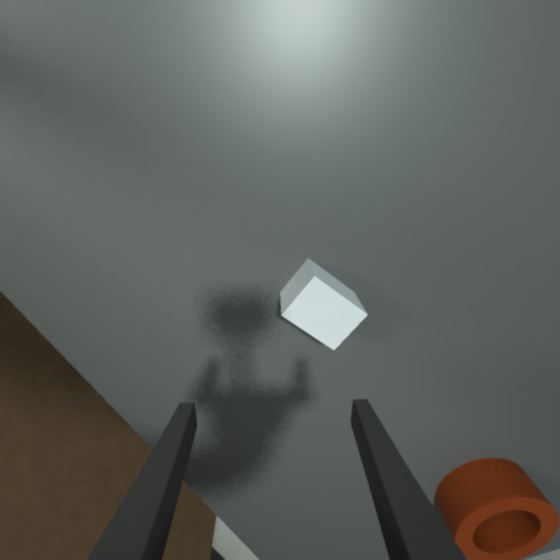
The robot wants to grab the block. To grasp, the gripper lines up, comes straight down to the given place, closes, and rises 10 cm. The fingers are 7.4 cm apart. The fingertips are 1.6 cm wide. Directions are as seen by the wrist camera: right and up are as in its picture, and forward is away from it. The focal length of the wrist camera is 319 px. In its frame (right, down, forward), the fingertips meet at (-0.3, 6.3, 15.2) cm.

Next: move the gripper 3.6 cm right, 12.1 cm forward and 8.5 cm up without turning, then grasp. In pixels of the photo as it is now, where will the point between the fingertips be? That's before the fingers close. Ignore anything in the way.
(319, 254)

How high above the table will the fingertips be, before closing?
1.3 cm

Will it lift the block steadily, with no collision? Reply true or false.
false
